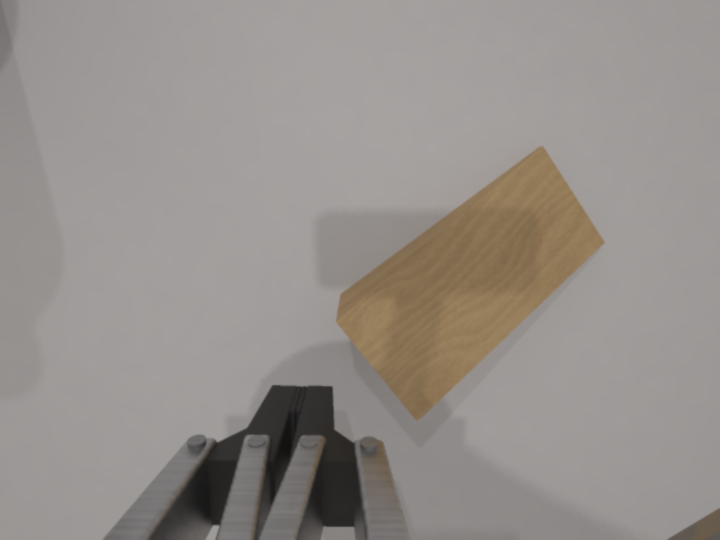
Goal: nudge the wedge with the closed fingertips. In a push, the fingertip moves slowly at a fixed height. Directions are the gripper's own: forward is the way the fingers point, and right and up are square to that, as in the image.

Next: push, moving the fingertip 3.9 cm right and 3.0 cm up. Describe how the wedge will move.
It slides along with almost no turn.

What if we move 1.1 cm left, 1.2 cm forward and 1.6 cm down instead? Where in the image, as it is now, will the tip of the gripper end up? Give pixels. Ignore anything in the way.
[278, 432]

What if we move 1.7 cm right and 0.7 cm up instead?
[354, 394]
